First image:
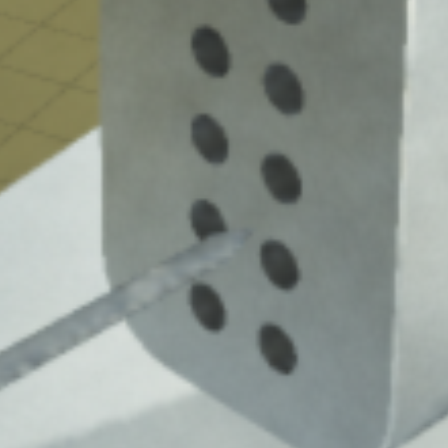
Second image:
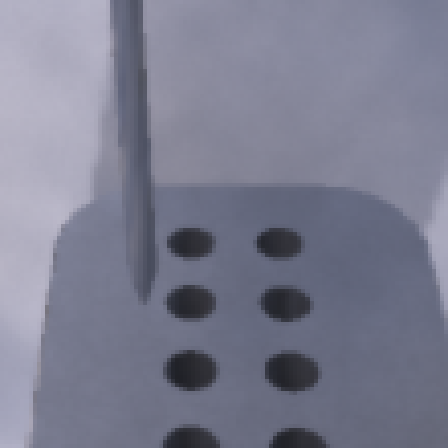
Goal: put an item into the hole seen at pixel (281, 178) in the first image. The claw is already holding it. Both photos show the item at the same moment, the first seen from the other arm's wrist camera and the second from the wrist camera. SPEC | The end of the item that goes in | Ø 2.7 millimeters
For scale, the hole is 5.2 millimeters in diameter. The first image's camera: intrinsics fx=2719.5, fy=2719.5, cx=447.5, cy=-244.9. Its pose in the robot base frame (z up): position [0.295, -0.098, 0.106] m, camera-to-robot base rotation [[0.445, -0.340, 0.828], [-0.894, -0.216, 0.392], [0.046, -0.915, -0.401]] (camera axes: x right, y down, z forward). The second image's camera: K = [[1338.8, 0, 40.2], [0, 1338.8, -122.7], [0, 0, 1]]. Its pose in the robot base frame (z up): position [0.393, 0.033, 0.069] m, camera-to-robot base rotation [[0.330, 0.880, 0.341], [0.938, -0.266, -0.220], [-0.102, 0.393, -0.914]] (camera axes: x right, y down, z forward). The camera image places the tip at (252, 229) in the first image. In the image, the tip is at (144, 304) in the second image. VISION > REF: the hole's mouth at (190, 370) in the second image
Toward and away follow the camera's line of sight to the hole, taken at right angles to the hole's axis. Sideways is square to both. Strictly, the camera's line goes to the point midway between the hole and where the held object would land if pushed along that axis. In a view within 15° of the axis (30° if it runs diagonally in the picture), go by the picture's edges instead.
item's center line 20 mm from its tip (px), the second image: (133, 124)
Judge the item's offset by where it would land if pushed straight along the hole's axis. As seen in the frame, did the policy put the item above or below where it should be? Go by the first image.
Below
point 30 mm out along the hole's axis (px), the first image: (32, 313)
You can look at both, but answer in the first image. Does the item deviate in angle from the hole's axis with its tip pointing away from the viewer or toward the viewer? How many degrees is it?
0 degrees
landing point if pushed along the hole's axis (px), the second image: (148, 369)
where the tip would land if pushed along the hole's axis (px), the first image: (313, 196)
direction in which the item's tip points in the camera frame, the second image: [0.08, 0.92, 0.39]
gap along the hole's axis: 7.8 mm
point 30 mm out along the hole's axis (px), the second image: (179, 103)
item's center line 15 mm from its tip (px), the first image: (128, 298)
